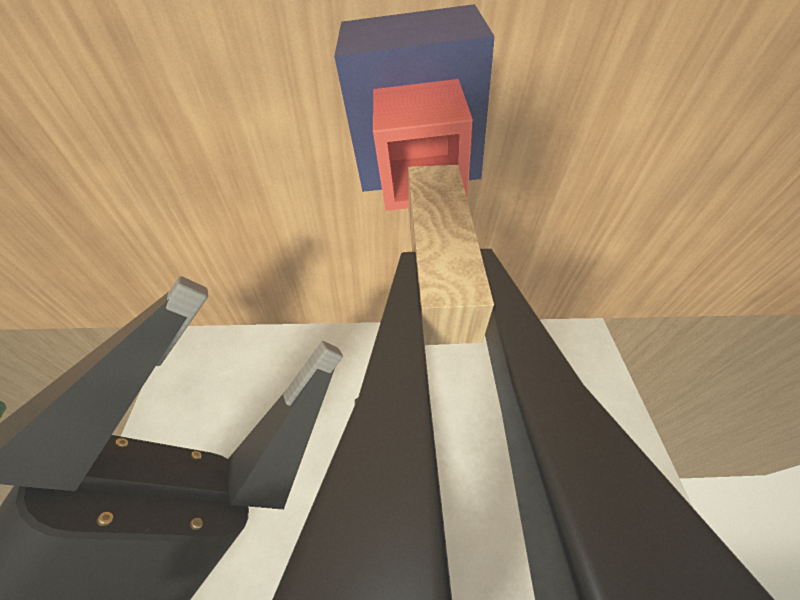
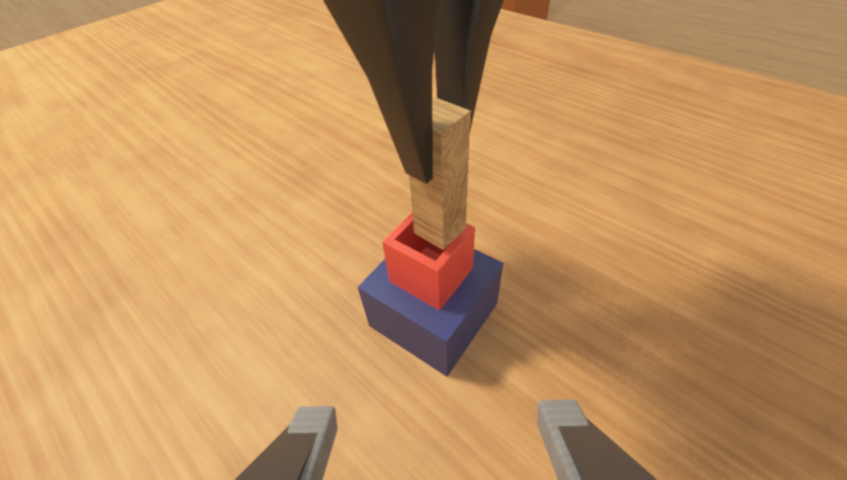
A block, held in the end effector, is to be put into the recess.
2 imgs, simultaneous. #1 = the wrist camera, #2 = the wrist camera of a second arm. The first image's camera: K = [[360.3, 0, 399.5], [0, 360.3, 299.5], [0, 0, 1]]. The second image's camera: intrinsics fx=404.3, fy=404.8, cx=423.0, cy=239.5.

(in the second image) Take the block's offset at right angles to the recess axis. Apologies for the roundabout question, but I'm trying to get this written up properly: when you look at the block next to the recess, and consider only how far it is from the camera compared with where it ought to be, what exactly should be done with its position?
Move it farther from the camera
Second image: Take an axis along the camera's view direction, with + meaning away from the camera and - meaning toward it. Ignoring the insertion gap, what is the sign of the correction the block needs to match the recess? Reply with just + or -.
+
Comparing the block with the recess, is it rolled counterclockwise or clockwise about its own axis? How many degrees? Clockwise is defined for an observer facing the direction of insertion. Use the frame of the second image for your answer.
Clockwise, 4 deg
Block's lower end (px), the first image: (431, 187)
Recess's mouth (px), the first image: (424, 170)
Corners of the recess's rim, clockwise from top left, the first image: (386, 141), (459, 133), (457, 195), (394, 201)
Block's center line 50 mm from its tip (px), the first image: (450, 302)
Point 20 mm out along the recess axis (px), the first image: (430, 207)
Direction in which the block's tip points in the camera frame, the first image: [-0.04, -0.78, 0.62]
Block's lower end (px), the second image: (440, 230)
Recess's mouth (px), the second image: (429, 233)
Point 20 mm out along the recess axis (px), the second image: (427, 201)
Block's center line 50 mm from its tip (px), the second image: (437, 133)
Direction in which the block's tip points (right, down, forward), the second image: [0.05, 0.66, 0.75]
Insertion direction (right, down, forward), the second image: [0.05, 0.66, 0.75]
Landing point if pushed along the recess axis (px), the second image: (440, 235)
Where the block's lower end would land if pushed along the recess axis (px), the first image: (431, 181)
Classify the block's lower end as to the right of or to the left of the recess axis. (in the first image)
Right
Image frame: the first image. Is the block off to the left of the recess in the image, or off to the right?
It's off to the right.
